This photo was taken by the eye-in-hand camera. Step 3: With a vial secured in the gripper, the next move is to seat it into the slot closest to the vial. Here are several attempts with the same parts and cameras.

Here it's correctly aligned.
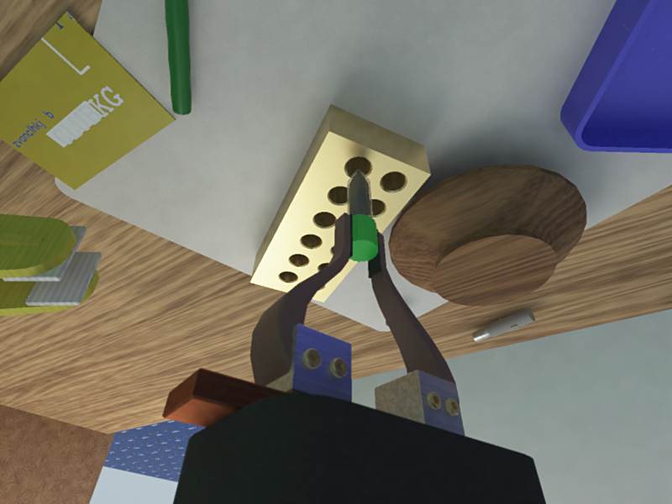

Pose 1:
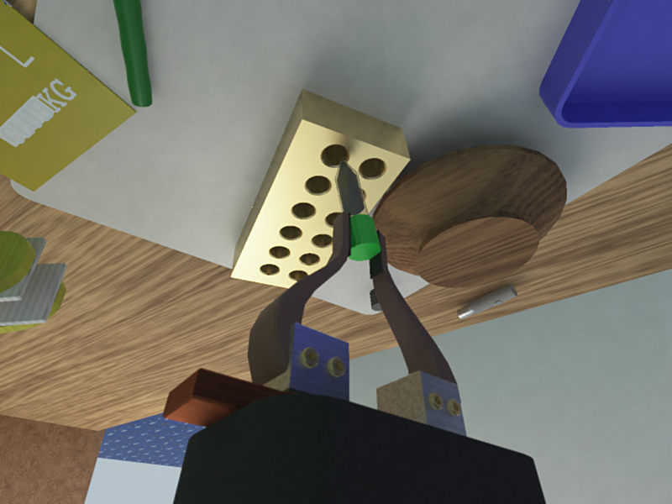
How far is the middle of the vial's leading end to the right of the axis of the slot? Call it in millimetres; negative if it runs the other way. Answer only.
3.1

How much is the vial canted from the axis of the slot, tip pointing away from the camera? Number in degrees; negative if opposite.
-5

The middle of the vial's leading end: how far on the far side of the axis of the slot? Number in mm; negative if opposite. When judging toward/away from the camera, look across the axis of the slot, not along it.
2.8

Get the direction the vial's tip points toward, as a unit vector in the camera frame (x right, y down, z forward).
[-0.15, -0.84, 0.53]

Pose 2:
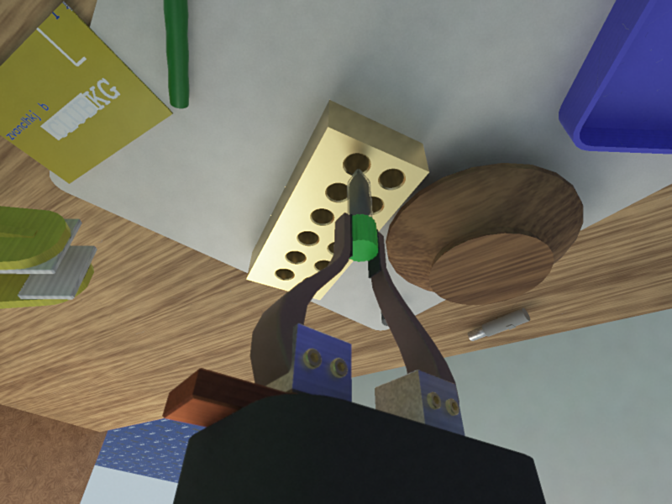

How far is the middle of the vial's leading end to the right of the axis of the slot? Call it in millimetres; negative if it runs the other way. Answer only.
0.6

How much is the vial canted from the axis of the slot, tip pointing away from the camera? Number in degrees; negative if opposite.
0

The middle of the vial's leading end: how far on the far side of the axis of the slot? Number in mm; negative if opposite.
1.5

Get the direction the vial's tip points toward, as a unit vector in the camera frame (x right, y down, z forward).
[0.03, -0.76, 0.65]

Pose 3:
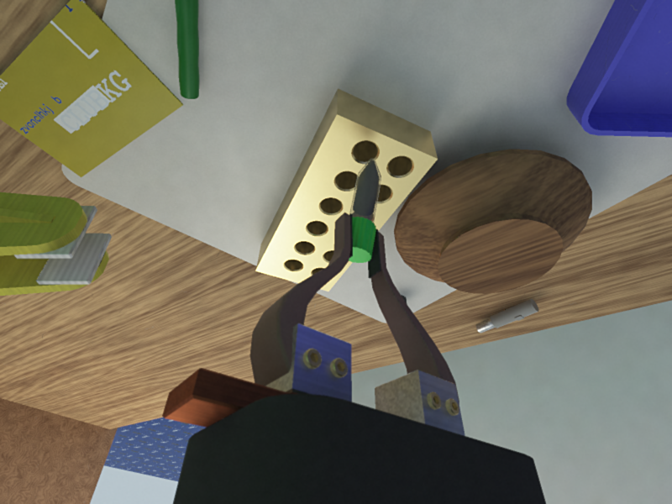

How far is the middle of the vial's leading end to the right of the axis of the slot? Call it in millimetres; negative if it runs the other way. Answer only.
3.0

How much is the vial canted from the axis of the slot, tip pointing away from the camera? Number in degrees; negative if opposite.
-11

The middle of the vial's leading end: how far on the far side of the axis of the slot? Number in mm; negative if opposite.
-2.6

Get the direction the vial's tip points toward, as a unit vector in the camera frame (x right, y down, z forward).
[0.20, -0.87, 0.46]
